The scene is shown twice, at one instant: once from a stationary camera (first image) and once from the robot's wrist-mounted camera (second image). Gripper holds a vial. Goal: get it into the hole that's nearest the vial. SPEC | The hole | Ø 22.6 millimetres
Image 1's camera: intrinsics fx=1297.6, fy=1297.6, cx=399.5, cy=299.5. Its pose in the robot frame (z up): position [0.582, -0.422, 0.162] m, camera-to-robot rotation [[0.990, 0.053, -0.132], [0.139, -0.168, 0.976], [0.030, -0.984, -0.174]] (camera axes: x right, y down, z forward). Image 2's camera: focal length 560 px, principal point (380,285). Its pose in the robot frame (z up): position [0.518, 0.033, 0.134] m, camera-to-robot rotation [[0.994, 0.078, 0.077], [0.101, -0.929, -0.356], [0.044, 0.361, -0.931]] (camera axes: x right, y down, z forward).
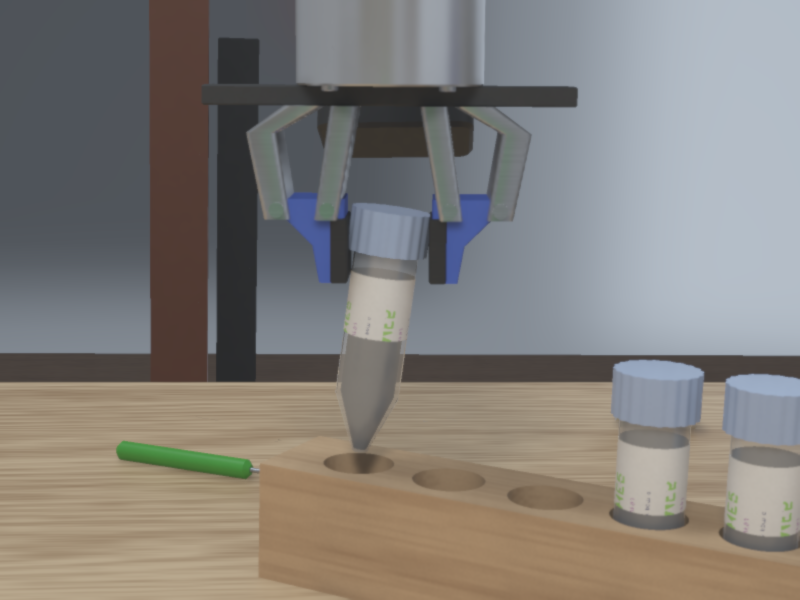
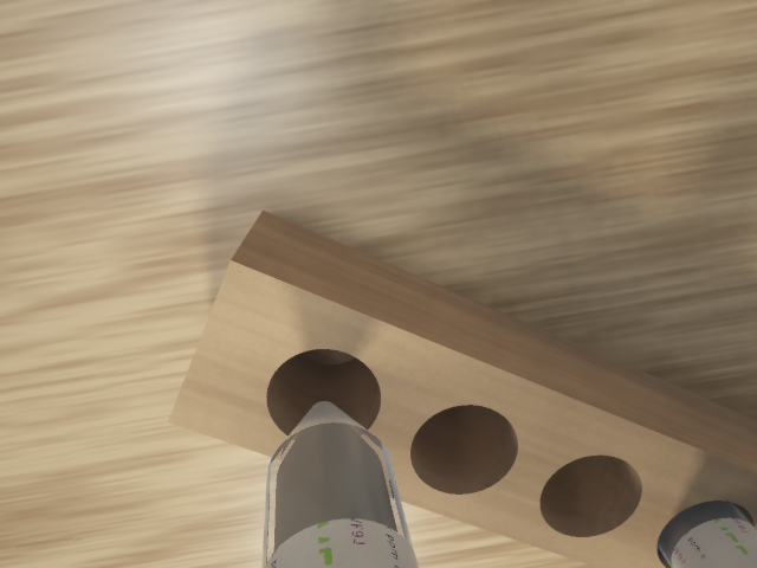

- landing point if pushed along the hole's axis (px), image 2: (324,399)
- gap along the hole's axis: 4.3 mm
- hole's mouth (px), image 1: (358,463)
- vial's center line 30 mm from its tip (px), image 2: (335,532)
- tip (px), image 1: (359,450)
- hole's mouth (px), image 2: (324,399)
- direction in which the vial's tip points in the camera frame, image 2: [-0.15, -0.36, 0.92]
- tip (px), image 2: (323,412)
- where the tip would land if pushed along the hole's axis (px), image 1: (359,463)
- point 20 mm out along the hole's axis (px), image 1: (360,402)
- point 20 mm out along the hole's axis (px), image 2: (318,466)
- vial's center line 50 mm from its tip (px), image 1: (380,296)

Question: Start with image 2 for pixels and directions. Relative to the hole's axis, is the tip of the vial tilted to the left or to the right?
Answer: left

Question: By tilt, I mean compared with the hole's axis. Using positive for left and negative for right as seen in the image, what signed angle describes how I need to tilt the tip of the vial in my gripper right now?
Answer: -6°
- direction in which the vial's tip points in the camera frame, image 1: [-0.14, 0.98, 0.17]

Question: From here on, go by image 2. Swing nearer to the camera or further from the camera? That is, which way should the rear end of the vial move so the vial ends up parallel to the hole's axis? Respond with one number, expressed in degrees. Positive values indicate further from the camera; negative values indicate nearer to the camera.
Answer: 1
